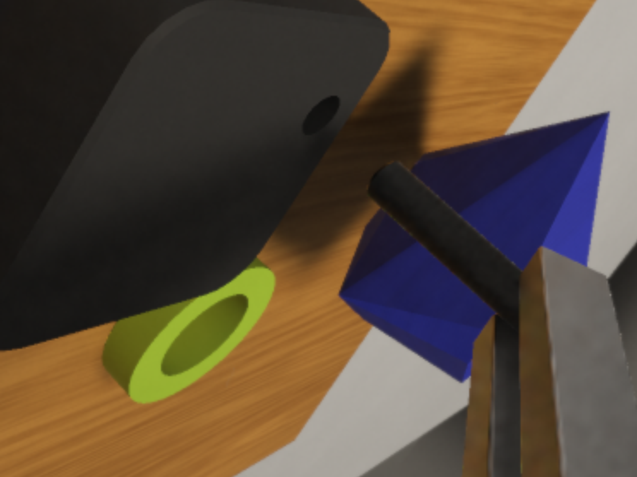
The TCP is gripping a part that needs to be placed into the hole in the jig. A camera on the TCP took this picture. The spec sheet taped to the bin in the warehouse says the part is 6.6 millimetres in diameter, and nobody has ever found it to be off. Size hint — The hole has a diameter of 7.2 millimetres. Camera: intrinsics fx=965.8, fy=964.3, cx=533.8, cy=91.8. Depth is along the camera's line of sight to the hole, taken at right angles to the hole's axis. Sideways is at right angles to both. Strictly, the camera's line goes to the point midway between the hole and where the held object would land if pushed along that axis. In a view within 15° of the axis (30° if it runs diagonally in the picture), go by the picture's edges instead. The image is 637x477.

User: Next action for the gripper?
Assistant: Move the part 1 mm up in the image and 4 mm towards the camera. Then guide it straight in.
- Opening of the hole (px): (321, 115)
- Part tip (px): (380, 176)
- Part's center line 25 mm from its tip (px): (508, 291)
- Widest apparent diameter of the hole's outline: 51 px
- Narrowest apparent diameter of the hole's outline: 22 px
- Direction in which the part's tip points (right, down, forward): [-0.74, -0.60, 0.29]
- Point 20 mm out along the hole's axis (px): (420, 204)
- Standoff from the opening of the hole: 12 mm
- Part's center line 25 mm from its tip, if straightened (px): (509, 291)
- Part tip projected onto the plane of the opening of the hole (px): (326, 127)
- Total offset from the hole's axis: 4 mm
